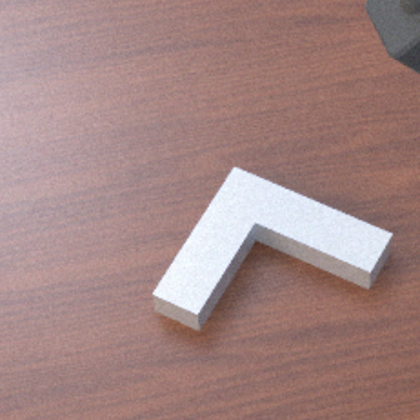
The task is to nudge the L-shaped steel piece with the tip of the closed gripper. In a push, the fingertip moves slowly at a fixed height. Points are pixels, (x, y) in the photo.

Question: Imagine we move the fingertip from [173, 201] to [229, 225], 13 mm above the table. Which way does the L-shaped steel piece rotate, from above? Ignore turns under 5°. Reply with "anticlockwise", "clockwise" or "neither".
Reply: neither
